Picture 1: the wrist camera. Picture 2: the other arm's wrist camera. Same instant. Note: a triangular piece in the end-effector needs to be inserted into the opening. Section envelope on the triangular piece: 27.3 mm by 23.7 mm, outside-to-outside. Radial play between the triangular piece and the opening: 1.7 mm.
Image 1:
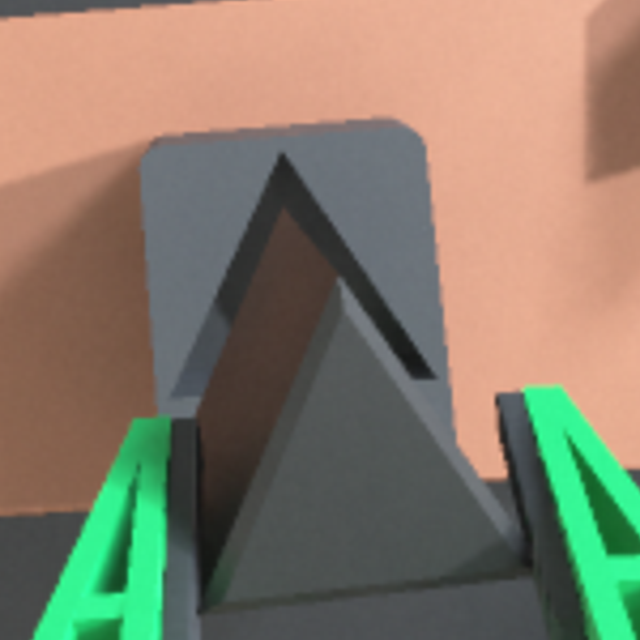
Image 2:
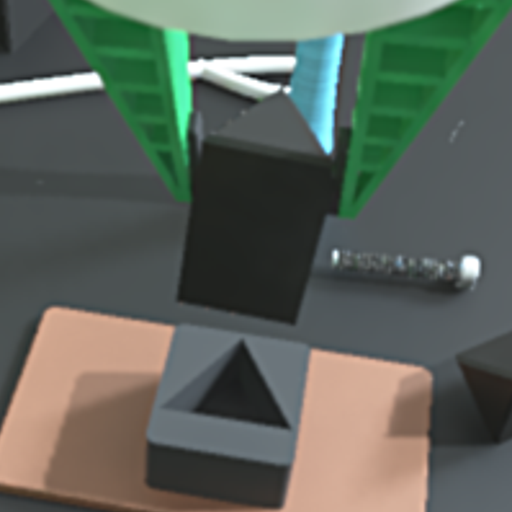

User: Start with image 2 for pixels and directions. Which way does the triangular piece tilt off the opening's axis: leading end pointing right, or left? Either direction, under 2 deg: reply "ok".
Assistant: left
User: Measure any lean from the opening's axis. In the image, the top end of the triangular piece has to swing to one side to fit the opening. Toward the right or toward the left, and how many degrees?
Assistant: Toward the left, 4°
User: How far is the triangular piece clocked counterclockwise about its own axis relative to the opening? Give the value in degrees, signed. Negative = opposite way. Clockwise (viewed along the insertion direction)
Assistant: 1
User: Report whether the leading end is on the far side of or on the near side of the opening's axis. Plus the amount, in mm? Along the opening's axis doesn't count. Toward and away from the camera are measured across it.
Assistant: far side, 0.6 mm
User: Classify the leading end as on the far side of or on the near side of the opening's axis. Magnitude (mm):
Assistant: far side, 0.6 mm
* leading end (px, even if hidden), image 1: (298, 360)
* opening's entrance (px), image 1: (295, 307)
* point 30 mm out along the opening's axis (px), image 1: (308, 361)
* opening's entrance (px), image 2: (231, 391)
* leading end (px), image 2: (239, 293)
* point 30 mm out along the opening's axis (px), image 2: (243, 301)
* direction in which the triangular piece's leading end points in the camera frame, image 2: [-0.11, 0.59, 0.80]
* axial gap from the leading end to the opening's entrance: 31.5 mm
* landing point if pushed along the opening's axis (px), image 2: (227, 388)
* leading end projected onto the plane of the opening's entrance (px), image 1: (286, 304)
